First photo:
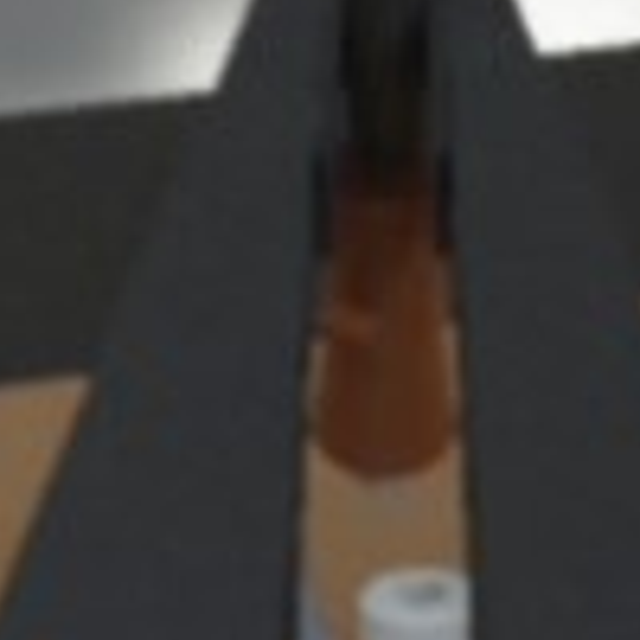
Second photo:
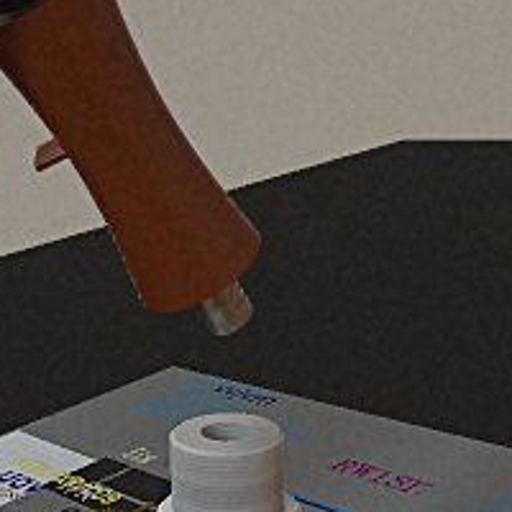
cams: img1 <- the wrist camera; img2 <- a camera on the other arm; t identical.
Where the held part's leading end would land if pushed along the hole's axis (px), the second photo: (234, 416)
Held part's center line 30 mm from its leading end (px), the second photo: (74, 60)
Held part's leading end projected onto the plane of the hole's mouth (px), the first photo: (386, 581)
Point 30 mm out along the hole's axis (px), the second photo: (217, 115)
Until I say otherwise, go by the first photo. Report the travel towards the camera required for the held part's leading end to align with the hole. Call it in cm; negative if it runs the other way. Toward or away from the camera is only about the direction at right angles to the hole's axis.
0.26
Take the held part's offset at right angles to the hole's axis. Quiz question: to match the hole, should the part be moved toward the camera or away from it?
Toward it
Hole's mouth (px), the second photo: (226, 431)
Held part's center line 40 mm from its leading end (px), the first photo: (384, 117)
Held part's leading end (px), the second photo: (232, 319)
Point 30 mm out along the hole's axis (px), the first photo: (412, 253)
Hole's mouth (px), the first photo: (421, 592)
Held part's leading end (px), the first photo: (384, 473)
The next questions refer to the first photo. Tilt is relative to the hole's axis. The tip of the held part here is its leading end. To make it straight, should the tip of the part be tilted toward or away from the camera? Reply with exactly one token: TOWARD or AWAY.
TOWARD
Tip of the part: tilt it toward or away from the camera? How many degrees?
Toward, 31°
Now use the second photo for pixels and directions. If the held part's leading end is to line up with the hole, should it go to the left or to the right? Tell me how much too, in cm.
Left, 0.08 cm
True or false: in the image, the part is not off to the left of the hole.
True
